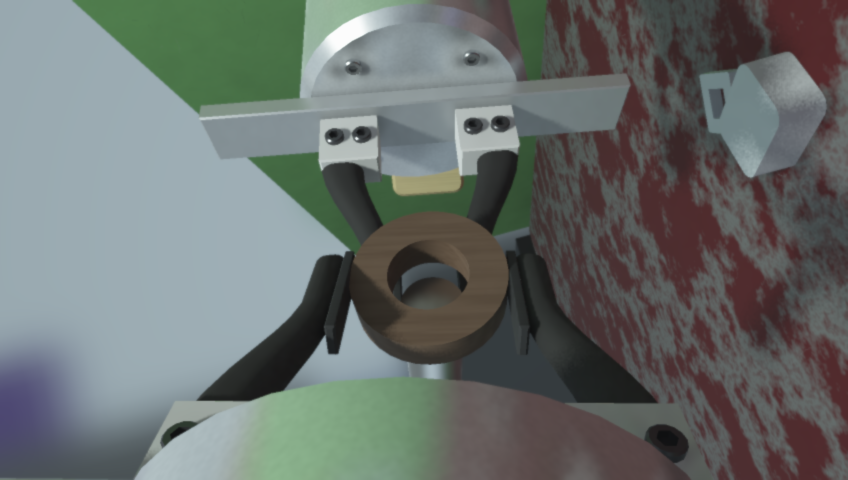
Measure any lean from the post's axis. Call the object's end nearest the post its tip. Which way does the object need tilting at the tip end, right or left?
Left

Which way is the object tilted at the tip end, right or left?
Right

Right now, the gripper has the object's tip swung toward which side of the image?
Right

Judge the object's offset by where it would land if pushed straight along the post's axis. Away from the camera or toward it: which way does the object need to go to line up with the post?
toward

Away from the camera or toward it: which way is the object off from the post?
away

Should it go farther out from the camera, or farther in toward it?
Farther in toward the camera, 0.7 mm.
